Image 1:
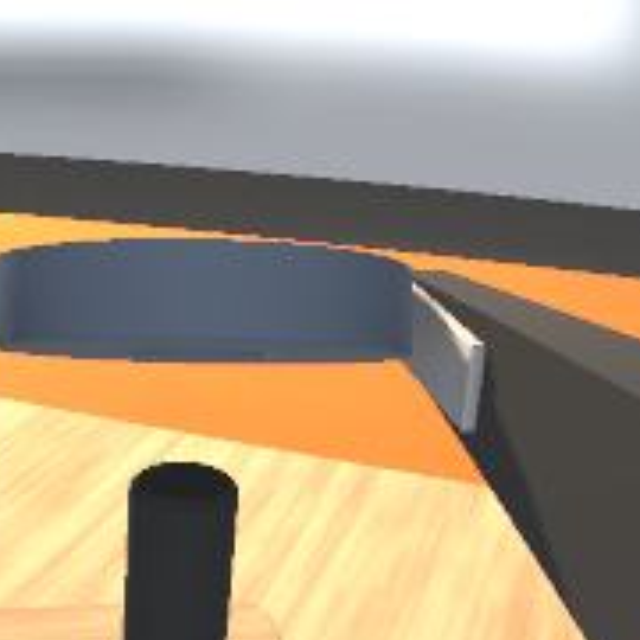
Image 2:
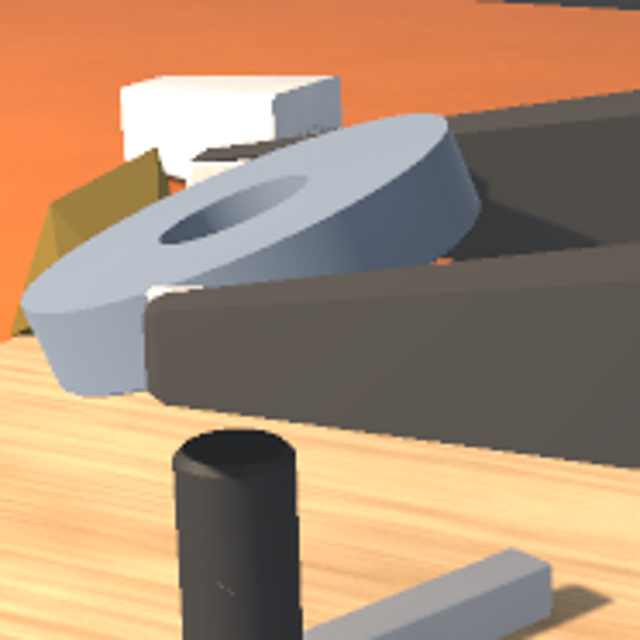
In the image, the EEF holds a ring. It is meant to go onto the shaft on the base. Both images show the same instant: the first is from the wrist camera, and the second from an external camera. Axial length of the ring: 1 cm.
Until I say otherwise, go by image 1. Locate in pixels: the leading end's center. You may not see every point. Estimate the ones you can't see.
[197, 353]
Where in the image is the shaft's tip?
[184, 479]
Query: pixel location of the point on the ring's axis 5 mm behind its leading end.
[198, 311]
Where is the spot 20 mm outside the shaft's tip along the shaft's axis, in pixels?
[192, 327]
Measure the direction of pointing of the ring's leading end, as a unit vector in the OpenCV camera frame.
[-0.03, 1.00, -0.08]
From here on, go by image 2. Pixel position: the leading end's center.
[269, 290]
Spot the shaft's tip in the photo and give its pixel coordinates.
[233, 446]
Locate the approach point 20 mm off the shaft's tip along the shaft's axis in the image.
[225, 275]
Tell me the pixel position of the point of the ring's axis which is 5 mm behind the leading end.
[251, 249]
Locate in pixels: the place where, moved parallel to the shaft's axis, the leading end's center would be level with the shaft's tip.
[275, 445]
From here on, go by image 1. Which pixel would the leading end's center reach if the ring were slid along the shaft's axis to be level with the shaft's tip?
[190, 495]
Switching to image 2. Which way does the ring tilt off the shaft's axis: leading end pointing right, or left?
Right
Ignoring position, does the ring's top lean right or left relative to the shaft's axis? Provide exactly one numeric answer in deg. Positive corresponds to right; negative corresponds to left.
-21
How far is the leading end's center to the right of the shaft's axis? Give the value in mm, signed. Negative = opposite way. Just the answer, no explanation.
5
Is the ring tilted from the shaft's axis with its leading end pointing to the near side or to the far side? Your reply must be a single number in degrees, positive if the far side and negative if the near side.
-4
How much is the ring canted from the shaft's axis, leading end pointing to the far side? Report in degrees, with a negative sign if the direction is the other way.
-4
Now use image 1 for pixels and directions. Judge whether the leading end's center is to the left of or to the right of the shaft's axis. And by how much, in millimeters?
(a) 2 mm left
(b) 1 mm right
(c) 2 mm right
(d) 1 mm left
b
